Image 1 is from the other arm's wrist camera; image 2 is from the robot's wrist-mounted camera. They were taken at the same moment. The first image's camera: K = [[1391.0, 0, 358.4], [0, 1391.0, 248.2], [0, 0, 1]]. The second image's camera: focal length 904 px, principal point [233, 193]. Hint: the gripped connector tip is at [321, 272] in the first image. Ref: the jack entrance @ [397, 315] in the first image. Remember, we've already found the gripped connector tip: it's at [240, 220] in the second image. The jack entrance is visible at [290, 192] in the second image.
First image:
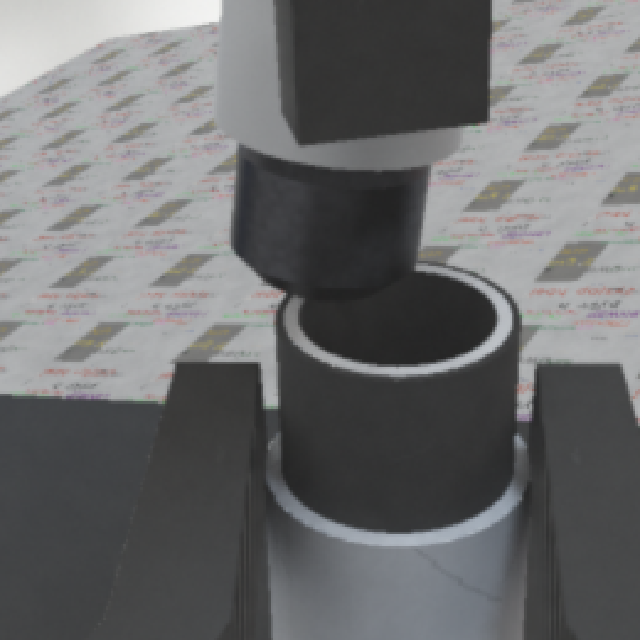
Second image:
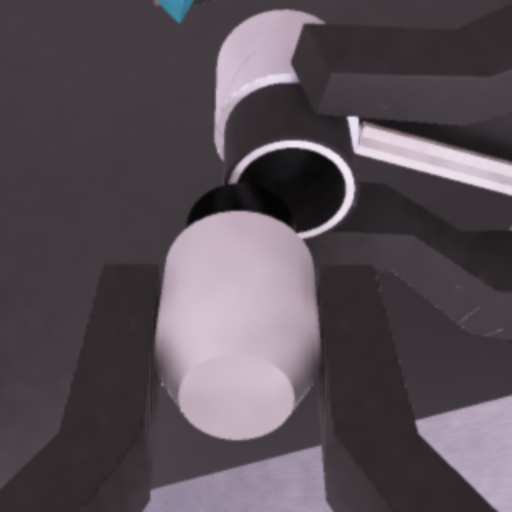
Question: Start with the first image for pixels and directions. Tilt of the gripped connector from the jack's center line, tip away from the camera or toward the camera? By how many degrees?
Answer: toward, 3°
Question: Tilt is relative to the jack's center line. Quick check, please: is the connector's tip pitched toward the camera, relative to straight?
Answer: Yes
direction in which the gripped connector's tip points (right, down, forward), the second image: [0.02, -0.52, 0.85]
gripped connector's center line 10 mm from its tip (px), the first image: [333, 167]
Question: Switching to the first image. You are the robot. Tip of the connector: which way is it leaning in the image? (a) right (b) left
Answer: b
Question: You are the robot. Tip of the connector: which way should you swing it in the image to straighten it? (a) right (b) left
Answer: a
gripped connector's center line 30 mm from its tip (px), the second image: [237, 348]
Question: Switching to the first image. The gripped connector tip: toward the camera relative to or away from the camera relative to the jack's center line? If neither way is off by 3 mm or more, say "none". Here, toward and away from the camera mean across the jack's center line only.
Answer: away
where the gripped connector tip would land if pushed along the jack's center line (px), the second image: [240, 216]
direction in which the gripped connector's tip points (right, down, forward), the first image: [-0.11, 0.91, 0.40]
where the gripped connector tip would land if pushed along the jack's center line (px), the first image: [321, 281]
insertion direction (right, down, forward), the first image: [0.01, 0.89, 0.45]
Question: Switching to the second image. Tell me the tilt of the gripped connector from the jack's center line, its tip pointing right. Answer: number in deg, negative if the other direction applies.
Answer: 1
